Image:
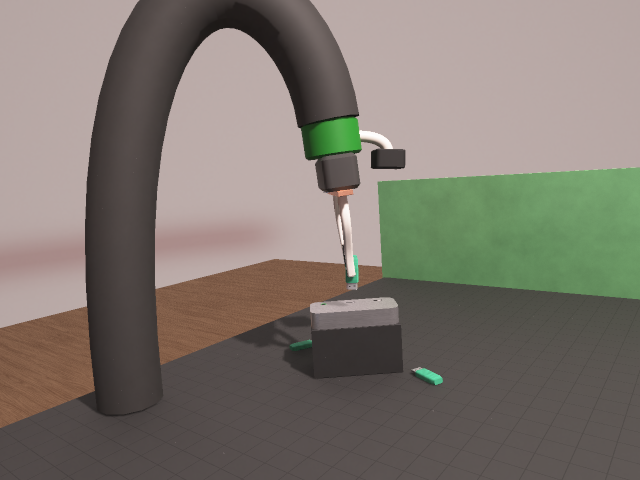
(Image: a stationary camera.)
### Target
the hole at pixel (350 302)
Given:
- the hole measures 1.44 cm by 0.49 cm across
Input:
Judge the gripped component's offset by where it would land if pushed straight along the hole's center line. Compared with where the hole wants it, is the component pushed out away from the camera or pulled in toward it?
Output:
Pulled in
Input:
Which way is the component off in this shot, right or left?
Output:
It's off to the right.
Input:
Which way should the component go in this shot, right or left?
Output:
It should go left.
